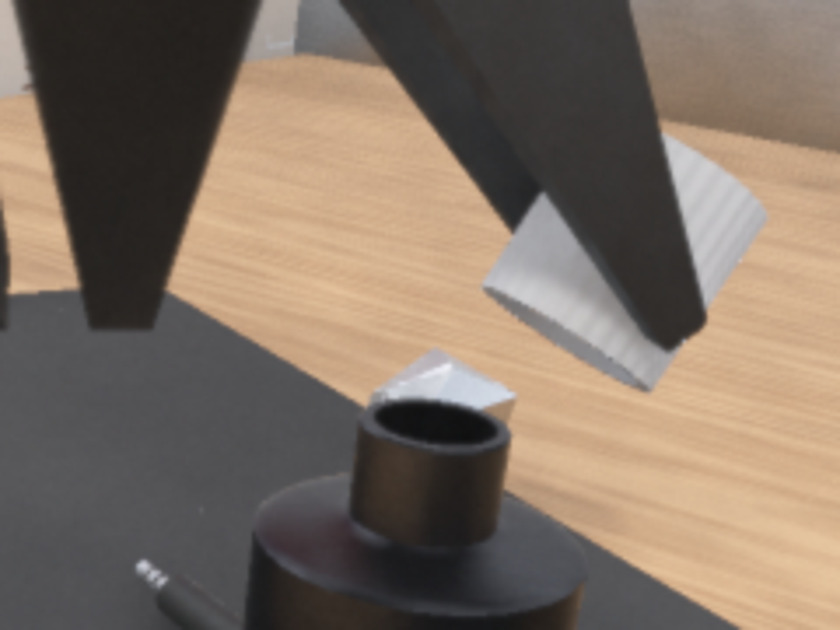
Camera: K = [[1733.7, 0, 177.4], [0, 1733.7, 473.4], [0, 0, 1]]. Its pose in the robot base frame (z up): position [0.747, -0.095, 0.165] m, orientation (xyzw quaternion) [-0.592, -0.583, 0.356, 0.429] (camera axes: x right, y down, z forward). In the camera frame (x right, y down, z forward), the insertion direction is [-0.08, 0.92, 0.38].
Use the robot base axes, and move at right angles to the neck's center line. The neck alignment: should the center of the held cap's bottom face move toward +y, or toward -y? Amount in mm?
14.7 mm -y
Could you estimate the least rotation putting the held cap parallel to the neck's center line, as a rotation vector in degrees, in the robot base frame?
[30, 13, 0]
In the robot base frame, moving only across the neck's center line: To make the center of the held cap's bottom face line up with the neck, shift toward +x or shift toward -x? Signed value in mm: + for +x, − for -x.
-1.3
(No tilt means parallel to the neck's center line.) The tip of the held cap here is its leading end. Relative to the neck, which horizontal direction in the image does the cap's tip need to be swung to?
Right
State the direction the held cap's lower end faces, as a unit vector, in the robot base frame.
[0.21, -0.49, -0.84]
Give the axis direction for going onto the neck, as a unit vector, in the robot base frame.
[0.00, 0.00, -1.00]
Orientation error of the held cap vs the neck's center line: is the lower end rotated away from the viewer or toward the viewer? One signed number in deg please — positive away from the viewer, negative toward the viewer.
-21.9
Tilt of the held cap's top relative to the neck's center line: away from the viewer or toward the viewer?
Away
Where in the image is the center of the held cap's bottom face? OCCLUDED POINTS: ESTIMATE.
[564, 339]
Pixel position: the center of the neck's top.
[435, 423]
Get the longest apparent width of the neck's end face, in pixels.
154
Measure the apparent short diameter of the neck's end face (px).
51
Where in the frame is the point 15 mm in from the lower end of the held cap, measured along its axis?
[631, 239]
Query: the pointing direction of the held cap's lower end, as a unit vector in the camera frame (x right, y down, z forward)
[-0.54, 0.84, 0.08]
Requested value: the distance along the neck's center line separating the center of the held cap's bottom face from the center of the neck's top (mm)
12.7
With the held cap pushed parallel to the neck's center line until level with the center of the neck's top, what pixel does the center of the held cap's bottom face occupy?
[548, 432]
